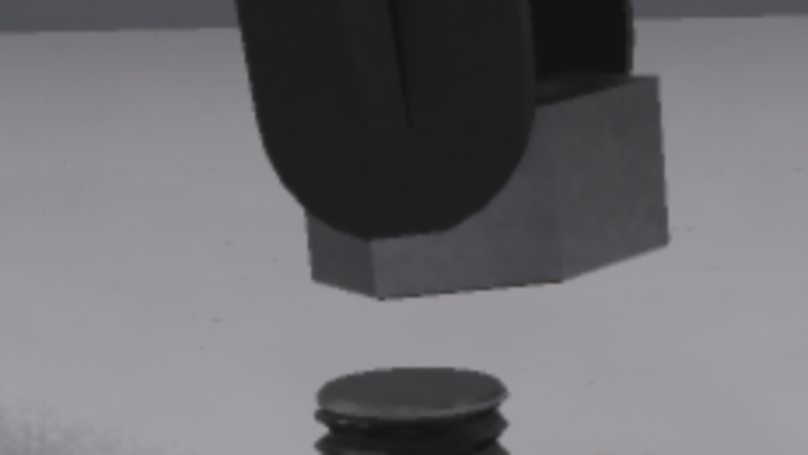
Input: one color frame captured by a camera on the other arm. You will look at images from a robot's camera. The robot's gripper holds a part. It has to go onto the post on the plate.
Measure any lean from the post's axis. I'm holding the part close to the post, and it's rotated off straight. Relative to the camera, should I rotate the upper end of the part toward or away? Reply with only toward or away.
toward

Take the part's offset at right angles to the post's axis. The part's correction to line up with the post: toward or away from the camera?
Toward

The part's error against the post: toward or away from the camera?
Away

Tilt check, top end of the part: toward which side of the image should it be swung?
Right

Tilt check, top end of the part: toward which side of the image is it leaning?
Left

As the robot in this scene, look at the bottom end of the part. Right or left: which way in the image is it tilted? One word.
right

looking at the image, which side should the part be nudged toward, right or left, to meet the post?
left

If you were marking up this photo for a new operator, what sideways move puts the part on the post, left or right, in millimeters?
Left, 6.4 mm

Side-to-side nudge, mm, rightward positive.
-6.4 mm
